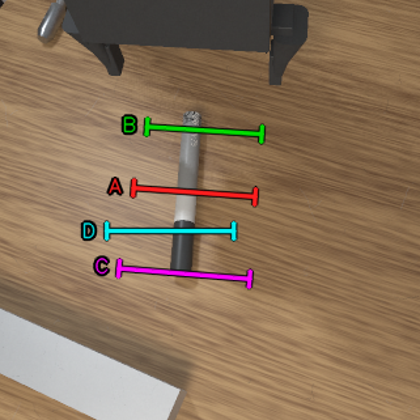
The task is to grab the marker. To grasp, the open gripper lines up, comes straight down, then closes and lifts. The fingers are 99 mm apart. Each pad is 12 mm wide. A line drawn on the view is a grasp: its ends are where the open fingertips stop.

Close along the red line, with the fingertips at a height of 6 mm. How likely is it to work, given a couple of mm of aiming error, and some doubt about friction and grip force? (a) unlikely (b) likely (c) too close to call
b
